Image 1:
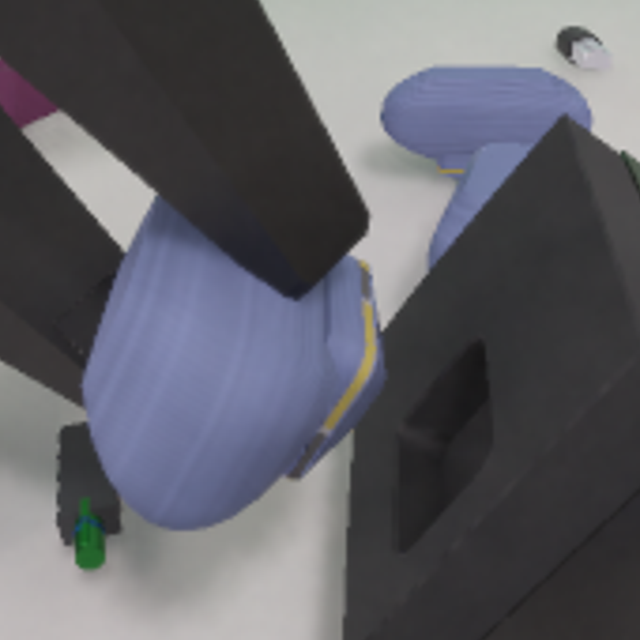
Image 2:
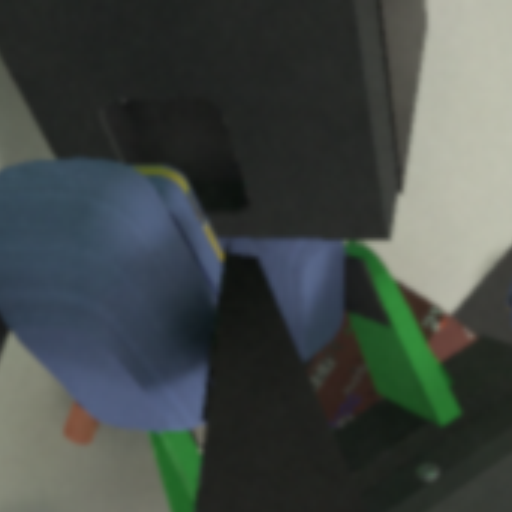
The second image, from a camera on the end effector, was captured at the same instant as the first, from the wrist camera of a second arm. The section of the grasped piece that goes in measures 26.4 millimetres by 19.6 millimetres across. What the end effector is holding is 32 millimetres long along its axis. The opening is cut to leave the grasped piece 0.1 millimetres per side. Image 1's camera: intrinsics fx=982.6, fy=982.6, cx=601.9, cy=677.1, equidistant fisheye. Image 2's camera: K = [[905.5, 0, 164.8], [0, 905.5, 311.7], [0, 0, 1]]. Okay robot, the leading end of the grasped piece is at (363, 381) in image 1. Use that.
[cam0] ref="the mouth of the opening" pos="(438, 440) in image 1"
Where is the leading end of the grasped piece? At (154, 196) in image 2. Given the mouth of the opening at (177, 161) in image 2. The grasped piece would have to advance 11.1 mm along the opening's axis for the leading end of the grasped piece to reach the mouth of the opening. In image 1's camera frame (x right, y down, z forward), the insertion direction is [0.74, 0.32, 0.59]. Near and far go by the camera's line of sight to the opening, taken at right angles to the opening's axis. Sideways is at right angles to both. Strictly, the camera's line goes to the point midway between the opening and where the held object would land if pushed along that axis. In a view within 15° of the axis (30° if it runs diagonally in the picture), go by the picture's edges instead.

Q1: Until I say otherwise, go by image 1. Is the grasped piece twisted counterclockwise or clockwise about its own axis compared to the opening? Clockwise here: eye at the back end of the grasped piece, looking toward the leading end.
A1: Counterclockwise
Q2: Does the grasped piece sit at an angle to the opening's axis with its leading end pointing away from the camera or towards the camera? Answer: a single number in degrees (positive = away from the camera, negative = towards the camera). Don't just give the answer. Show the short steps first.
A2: If it were straight, the grasped piece would be seen about 74° from end-on
It's seen about 71° from end-on
Its back end leans 74 - 71 = 3° towards the camera, so its leading end points away from the camera
Answer: 3
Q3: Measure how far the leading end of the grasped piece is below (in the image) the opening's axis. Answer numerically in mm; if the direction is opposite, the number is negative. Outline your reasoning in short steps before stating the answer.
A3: Leading end at (363, 381), opening at (438, 440)
Gap along the axis ≈ 11.1 mm
Pushed straight in, it lands at (437, 420)
Its miss has a component of 17.4 px up in the image
Scale that way ≈ 7.97 px/mm
Offset = 17.4 / 7.97 = 2.2 mm
Answer: -2.2
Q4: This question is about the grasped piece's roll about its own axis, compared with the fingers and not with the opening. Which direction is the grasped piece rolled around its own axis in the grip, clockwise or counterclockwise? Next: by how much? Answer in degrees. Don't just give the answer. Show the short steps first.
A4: Across its leading end, its midline runs from (345, 408) to (383, 354)
Square in the fingers, that would run from (346, 399) to (382, 363)
So it's rolled about 21° counterclockwise
Answer: 21° counterclockwise
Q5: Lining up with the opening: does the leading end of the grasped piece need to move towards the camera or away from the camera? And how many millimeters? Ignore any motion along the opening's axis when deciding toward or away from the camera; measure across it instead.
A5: 3.4 mm towards
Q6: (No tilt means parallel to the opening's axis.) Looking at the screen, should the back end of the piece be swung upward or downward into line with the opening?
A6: upward
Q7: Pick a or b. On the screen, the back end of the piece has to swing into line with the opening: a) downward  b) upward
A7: b
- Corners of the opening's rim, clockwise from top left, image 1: (480, 328), (493, 454), (394, 563), (395, 429)
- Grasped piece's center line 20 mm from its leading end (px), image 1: (218, 317)
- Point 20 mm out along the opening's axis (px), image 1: (298, 369)
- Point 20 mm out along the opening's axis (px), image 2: (146, 257)
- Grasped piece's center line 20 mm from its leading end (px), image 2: (120, 307)
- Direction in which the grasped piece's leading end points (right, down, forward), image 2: [0.24, -0.86, 0.44]
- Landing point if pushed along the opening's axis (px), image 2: (171, 144)
